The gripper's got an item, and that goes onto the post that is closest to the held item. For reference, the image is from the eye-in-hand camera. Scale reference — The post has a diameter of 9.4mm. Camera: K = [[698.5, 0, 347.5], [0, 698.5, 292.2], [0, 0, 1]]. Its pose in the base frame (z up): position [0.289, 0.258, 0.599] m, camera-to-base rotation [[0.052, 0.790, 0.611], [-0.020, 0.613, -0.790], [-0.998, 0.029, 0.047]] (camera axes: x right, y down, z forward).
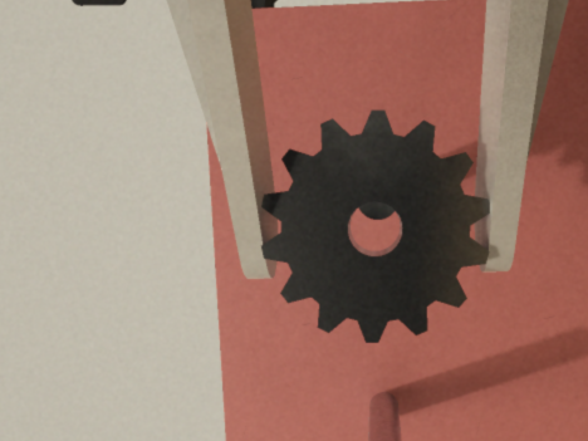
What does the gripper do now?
Shift the item 1 mm right and 6 mm up in the image. Then push it straight on.
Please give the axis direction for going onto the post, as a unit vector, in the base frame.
[0.50, -0.87, 0.00]
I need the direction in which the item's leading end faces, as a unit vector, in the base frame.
[0.50, -0.87, 0.00]
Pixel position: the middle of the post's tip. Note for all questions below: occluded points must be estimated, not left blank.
(377,198)
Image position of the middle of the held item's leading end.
(375,226)
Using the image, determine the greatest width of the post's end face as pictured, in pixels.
43
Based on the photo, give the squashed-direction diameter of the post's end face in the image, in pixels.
42
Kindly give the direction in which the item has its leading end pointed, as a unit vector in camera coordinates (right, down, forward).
[0.04, -0.14, 0.99]
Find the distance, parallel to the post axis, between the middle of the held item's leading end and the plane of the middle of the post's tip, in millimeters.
Unclear when looking along the axis: probably 4 to 20 mm. A side view would settle it.
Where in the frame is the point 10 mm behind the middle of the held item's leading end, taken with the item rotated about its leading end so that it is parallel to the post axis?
(374,228)
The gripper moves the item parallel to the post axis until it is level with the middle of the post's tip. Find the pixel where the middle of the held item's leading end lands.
(375,223)
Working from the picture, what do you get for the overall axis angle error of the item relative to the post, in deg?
0
